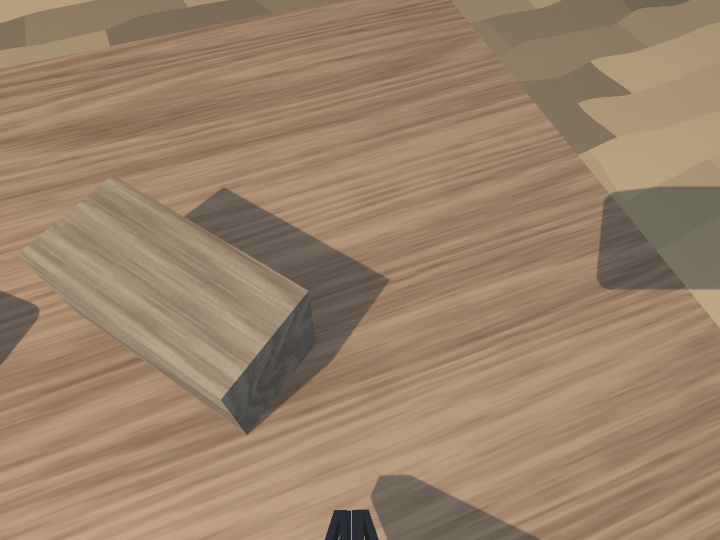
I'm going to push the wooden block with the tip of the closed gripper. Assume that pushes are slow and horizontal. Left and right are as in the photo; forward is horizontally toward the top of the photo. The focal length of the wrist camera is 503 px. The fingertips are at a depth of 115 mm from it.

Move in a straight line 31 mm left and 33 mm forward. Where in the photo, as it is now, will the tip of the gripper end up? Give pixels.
(232, 378)

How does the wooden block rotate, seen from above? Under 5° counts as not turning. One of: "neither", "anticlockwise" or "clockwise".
neither
